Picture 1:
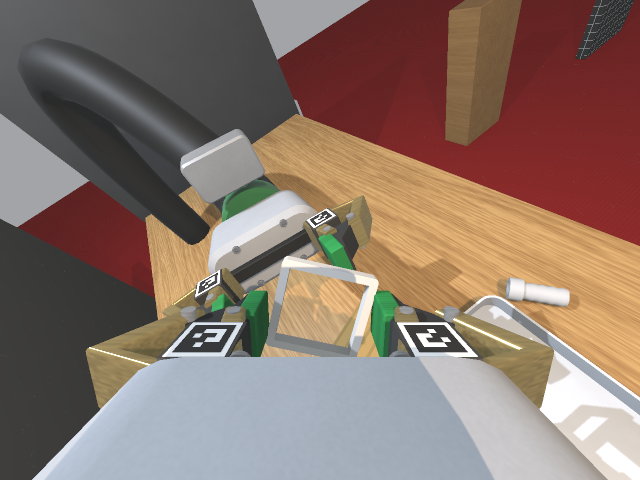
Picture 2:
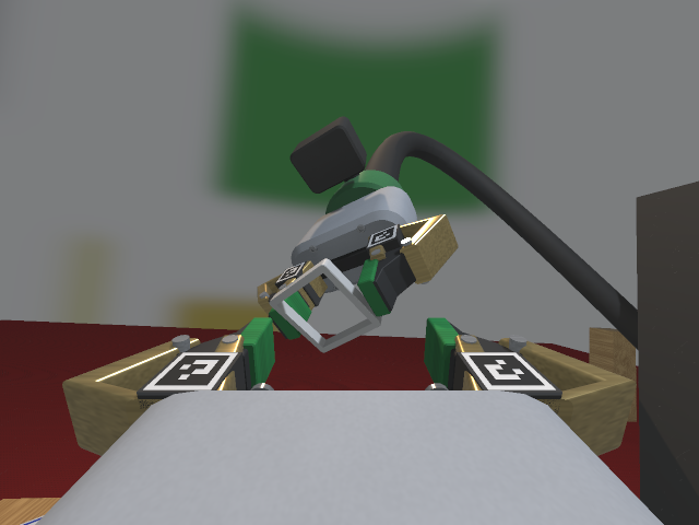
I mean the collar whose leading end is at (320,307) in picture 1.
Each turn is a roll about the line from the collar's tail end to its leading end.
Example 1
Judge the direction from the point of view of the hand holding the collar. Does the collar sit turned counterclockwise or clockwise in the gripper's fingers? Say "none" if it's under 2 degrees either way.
Clockwise
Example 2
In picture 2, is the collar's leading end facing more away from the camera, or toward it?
Toward
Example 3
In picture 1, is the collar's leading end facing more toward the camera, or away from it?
Away
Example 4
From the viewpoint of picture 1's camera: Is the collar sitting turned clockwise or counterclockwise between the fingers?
Clockwise
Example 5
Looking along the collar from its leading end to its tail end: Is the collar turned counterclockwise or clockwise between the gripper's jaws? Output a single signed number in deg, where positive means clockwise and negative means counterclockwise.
-13
